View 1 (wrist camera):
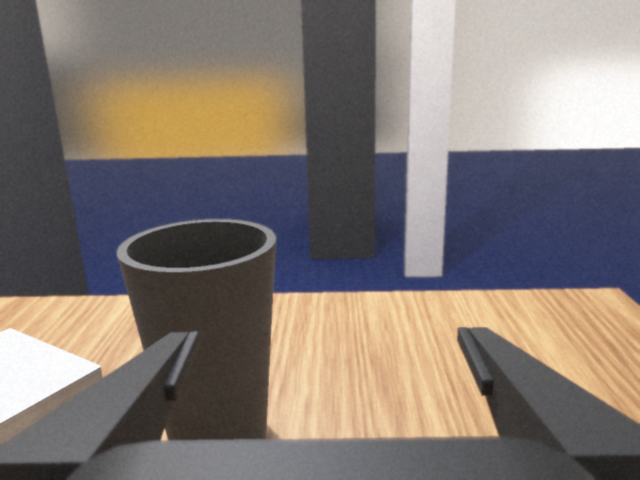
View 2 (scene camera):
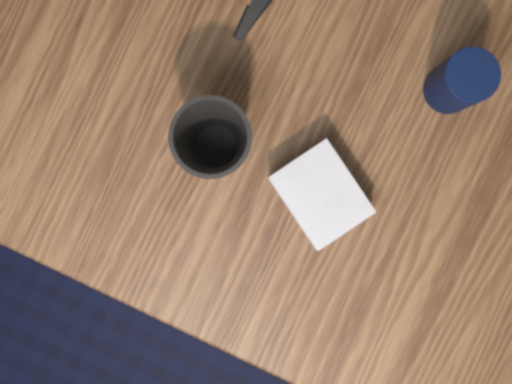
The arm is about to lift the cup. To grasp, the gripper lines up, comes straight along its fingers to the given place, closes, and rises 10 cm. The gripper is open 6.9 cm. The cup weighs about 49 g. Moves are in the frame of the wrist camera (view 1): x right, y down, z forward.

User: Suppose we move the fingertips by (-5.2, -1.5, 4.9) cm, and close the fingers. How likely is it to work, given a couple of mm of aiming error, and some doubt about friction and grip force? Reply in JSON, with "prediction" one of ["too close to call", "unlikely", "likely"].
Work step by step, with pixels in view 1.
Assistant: Open fingertips: (83, 272) and (275, 268)
Their height above the table: 9.0 cm
Way in: clear.
The fingers overlap it by 0.7 cm from their tips.
They meet a corner or a slope.
That's too steep for friction to hold.
Answer: {"prediction": "unlikely"}

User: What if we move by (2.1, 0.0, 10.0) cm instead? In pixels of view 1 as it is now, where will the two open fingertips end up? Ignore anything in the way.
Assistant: (295, 298) and (448, 295)

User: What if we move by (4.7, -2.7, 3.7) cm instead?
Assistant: (363, 238) and (570, 234)

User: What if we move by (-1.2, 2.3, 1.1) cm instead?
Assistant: (164, 412) and (404, 408)

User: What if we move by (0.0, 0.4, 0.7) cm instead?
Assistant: (205, 347) and (450, 343)
